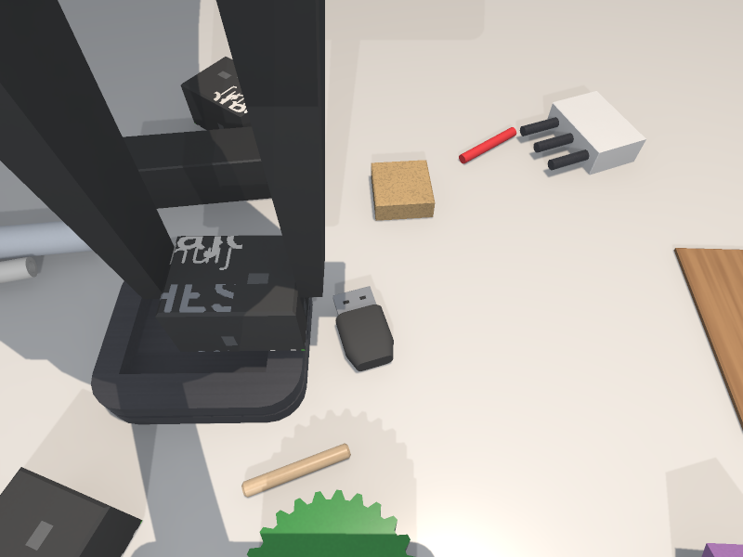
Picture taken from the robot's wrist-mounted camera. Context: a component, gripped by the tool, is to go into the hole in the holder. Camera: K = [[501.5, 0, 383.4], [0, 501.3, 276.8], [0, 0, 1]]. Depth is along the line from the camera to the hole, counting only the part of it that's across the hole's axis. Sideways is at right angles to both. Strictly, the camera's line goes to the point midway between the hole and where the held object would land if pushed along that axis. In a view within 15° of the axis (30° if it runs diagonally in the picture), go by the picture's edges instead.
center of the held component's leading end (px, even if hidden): (249, 312)
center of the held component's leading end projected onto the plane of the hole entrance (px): (253, 322)
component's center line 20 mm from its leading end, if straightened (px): (234, 277)
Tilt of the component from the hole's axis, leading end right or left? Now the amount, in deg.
0°
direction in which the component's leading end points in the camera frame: [-0.01, 0.57, 0.82]
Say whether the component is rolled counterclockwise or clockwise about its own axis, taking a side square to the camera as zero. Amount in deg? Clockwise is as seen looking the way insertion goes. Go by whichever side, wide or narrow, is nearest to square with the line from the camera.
clockwise, 26°
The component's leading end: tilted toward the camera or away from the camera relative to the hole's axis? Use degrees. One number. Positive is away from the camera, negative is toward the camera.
0
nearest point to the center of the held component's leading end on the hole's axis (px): (197, 313)
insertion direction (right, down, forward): [-0.01, 0.57, 0.82]
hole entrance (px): (203, 322)
